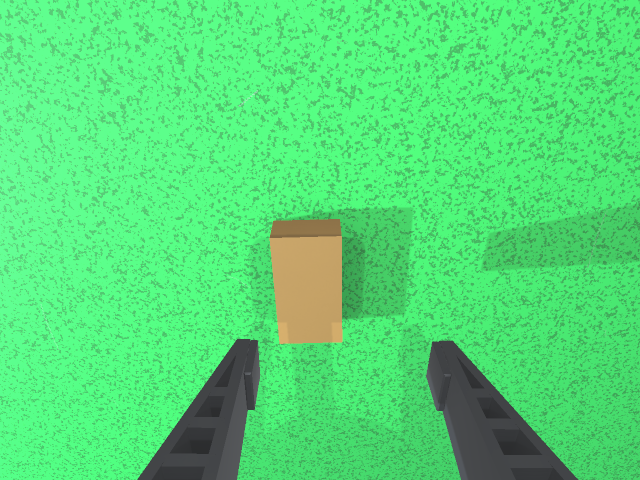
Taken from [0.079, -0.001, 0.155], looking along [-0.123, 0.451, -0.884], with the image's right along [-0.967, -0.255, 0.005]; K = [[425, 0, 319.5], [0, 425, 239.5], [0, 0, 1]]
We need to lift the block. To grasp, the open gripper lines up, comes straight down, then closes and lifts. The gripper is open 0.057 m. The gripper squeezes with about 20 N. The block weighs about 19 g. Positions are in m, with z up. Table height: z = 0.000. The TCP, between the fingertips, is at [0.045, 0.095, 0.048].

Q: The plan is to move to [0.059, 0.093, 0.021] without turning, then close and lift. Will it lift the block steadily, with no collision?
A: No.

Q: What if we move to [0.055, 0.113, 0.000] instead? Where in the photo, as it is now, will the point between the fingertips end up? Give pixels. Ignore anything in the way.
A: [306, 308]
